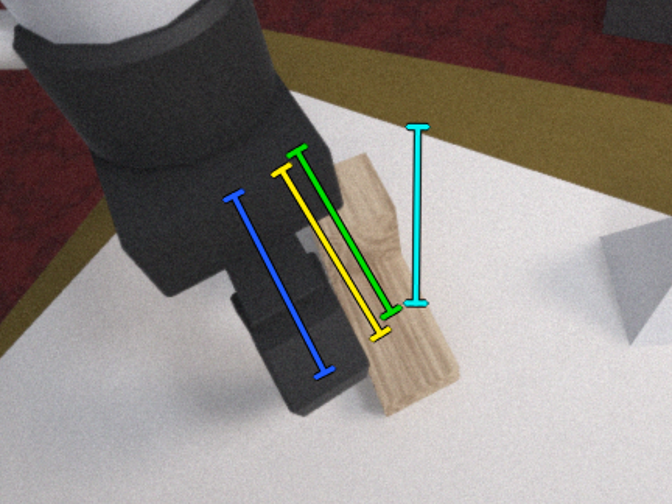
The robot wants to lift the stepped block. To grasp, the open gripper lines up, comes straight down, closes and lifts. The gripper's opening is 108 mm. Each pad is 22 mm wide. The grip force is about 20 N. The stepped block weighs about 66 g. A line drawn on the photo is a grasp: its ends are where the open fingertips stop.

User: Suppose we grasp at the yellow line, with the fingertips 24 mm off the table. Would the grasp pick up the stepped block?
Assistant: Yes
